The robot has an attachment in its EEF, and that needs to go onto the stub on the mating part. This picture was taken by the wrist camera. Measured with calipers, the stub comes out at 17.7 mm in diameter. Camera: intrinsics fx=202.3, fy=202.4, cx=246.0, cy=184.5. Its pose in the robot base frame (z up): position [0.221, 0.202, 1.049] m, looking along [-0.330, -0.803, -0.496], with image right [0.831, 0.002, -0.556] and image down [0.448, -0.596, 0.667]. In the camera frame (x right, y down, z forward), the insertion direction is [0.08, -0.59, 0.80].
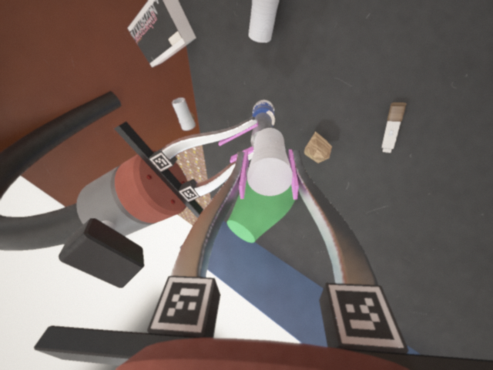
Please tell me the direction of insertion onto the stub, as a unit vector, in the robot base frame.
[-0.46, -0.30, -0.84]
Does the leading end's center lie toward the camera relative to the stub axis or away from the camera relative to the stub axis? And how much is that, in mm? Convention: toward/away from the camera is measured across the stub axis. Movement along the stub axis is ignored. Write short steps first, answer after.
Leading end at (269, 141), stub at (261, 142)
Gap along the axis ≈ 0.2 mm
Pushed straight on, it lands at (269, 141)
Its miss has a component of 0.6 px toward the camera
Scale that way ≈ 1.17 px/mm
Offset = 0.6 / 1.17 = 0.5 mm
Final answer: 0.5 mm toward
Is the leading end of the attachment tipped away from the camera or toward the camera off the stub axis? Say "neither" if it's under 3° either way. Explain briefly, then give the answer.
If it were straight, the attachment would be seen about 24° from end-on
It's seen about 24° from end-on
Its tail end leans 24 - 24 = 0°
Final answer: neither
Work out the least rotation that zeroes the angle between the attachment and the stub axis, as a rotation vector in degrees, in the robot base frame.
[0, 0, 0]
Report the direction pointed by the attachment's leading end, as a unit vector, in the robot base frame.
[-0.46, -0.30, -0.84]
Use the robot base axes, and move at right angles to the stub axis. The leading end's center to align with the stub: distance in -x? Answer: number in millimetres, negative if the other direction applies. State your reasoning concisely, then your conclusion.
Move right ≈ -5.8 mm, along [0.87, 0.06, -0.50]
Move away from the camera ≈ 0.5 mm, along [0.20, -0.95, 0.23]
x: -5.8 × 0.87 + 0.5 × 0.2 = -4.9 mm
Final answer: 4.9
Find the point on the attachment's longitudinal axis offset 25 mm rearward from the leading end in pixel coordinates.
(269, 156)
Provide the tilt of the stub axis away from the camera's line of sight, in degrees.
24
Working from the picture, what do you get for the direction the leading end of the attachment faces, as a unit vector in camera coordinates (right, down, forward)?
[0.08, -0.59, 0.81]
